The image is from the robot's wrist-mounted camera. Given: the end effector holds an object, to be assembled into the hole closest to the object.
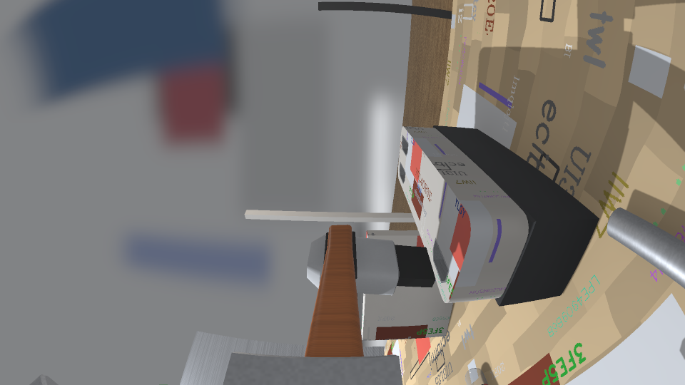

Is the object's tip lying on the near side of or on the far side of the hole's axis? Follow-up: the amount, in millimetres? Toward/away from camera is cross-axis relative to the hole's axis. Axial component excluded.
far side, 2.0 mm

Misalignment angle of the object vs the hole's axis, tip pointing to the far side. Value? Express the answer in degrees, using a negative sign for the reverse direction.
3

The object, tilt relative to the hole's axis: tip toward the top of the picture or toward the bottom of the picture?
down

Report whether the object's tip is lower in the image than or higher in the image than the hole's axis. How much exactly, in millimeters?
lower, 3.0 mm

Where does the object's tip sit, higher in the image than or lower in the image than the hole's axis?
lower
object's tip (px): (428, 269)
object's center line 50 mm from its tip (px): (323, 260)
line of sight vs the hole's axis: 71 degrees
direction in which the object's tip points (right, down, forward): [0.99, 0.11, 0.02]
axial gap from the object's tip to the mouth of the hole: 5.1 mm
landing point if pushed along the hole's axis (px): (438, 268)
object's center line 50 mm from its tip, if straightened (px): (323, 269)
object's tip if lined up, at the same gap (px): (429, 262)
